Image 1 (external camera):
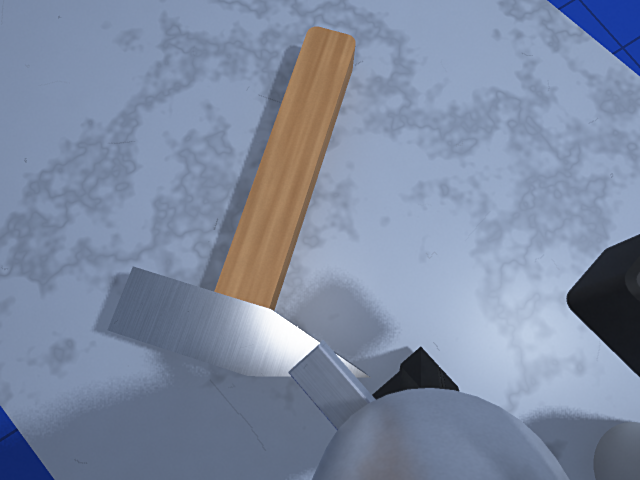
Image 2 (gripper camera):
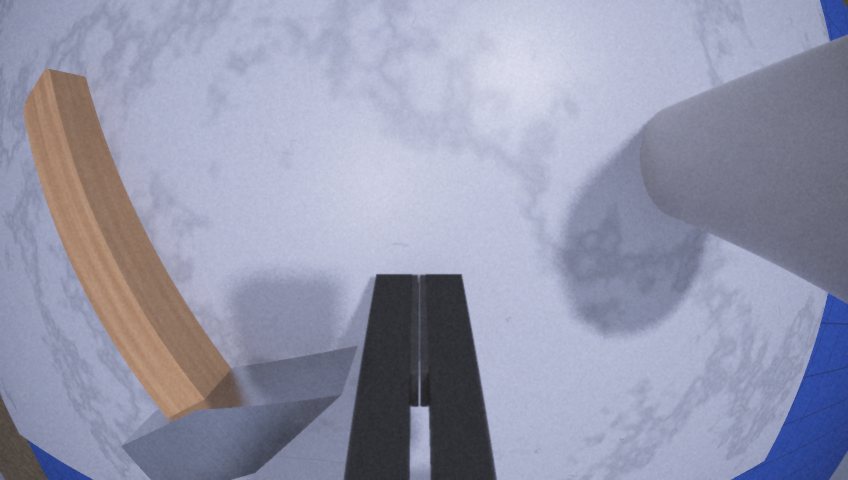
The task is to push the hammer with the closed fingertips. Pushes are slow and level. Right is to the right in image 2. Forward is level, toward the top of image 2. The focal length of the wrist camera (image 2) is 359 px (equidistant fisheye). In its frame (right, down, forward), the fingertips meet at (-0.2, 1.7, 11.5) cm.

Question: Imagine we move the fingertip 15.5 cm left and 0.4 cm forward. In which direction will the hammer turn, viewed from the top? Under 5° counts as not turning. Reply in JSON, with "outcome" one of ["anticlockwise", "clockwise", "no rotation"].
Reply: {"outcome": "anticlockwise"}

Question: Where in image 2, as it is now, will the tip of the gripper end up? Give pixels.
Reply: (84, 269)

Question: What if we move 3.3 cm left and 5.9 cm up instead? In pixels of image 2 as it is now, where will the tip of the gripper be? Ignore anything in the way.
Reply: (240, 387)

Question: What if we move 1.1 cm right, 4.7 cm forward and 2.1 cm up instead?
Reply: (462, 137)
